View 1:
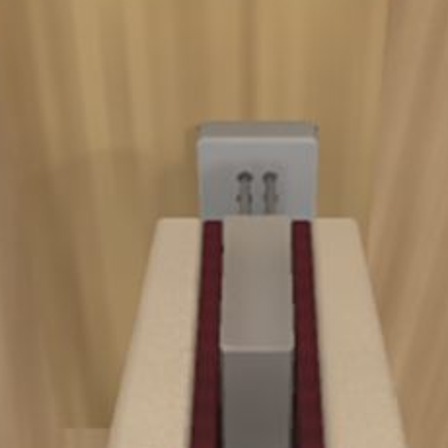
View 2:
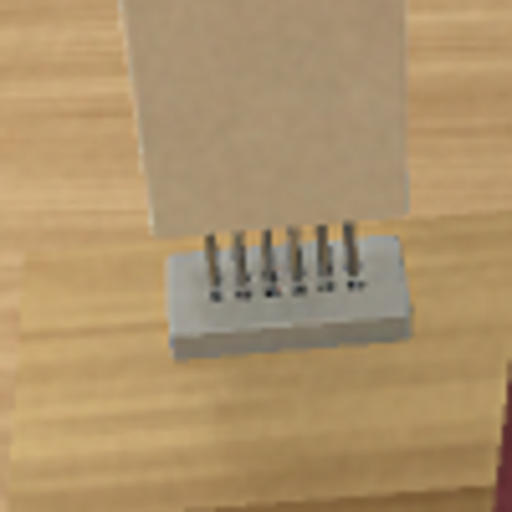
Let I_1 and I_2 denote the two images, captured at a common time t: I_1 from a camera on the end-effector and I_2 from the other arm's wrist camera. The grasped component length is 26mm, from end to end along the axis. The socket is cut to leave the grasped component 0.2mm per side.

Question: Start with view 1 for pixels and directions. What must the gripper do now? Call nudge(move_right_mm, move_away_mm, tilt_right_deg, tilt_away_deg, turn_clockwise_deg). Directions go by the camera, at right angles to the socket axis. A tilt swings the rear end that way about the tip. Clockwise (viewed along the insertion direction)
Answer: nudge(0.0, 0.2, 0, 0, 0)
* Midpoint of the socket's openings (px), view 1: [257, 228]
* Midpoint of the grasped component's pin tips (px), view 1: [257, 234]
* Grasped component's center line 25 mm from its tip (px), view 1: [256, 409]
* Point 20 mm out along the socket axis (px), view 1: [257, 361]
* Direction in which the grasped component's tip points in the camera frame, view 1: [0.00, -0.65, 0.76]
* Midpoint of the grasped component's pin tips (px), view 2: [282, 271]
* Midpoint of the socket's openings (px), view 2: [286, 281]
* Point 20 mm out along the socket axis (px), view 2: [272, 97]
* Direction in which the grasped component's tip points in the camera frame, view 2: [0.08, 0.72, 0.69]
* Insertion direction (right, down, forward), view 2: [0.08, 0.72, 0.69]
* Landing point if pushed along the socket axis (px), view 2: [283, 281]
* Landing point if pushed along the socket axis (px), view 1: [257, 227]
